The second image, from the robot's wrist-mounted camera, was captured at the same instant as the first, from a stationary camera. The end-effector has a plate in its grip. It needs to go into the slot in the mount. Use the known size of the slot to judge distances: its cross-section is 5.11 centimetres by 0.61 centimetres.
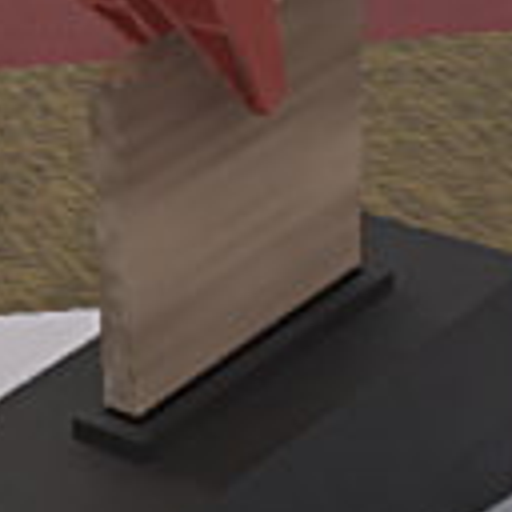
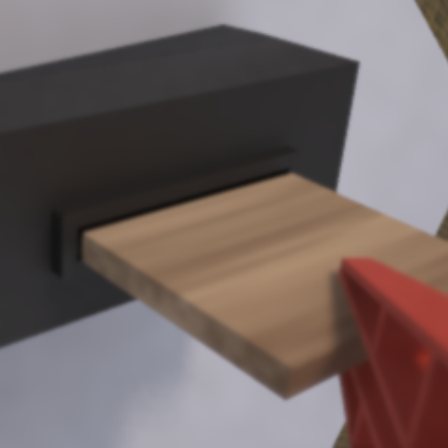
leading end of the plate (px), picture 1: (238, 331)
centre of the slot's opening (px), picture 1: (239, 338)
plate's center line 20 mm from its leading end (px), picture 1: (234, 199)
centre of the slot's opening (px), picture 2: (191, 211)
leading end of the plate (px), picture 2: (195, 213)
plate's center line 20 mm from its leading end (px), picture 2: (275, 256)
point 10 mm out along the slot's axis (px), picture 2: (229, 231)
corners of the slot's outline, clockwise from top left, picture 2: (78, 228), (289, 168), (285, 196), (77, 261)
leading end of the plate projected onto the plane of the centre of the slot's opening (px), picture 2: (190, 211)
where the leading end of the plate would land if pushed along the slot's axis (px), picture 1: (238, 339)
